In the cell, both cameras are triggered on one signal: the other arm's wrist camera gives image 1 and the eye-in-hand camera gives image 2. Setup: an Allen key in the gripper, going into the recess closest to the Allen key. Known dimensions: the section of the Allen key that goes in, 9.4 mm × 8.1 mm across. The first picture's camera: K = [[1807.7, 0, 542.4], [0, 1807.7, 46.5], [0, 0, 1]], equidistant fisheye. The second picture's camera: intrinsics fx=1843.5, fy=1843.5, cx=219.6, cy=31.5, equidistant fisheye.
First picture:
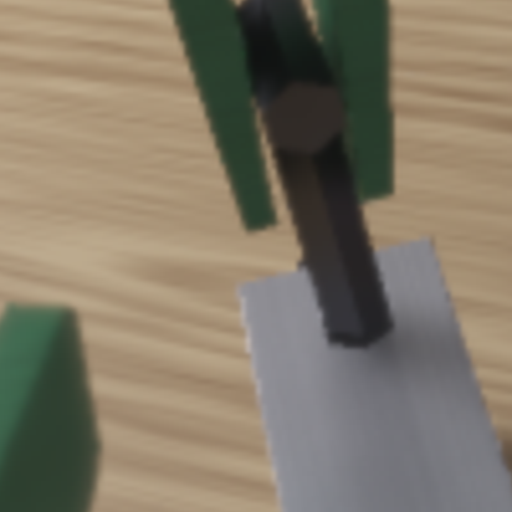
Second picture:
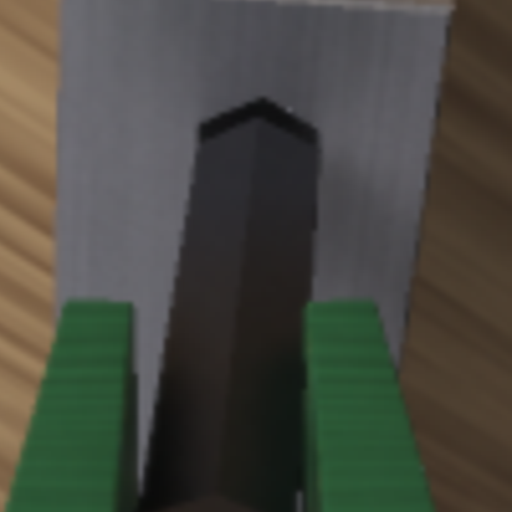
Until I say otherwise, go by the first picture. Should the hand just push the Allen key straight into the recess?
No. Twist the Allen key 4° clockwise, as seen from its back end. Then guide it straight in.
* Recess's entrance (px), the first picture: (357, 322)
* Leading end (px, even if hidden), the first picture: (355, 312)
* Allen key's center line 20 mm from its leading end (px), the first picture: (319, 191)
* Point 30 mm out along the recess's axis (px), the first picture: (310, 134)
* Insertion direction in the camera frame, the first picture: [0.11, 0.80, 0.59]
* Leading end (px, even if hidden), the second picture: (258, 172)
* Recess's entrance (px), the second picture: (258, 158)
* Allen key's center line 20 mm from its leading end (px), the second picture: (238, 356)
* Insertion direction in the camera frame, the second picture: [0.05, -0.47, 0.88]
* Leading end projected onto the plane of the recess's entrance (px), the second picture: (258, 158)
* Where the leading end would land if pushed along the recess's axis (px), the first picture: (358, 322)
